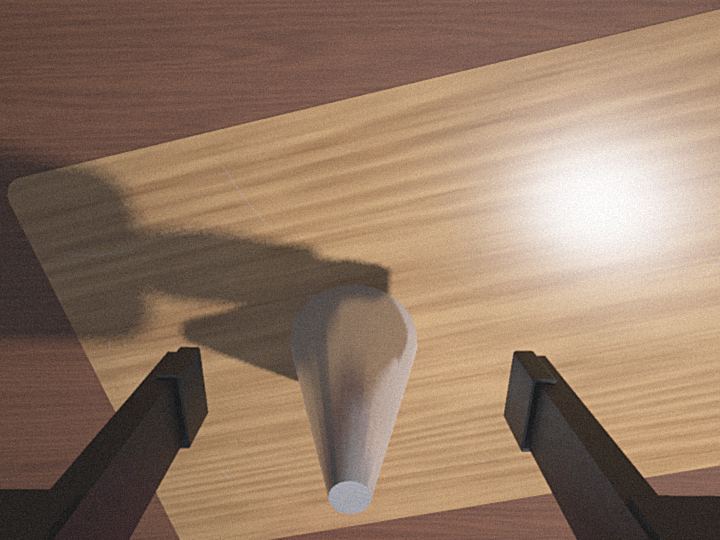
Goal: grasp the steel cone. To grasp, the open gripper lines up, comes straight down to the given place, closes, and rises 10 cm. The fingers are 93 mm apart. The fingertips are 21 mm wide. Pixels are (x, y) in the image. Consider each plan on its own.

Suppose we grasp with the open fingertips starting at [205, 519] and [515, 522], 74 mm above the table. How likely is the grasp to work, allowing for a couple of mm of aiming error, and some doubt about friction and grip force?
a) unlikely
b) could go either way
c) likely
a

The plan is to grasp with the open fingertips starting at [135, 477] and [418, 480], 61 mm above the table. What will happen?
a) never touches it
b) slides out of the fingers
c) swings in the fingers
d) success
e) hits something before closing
b
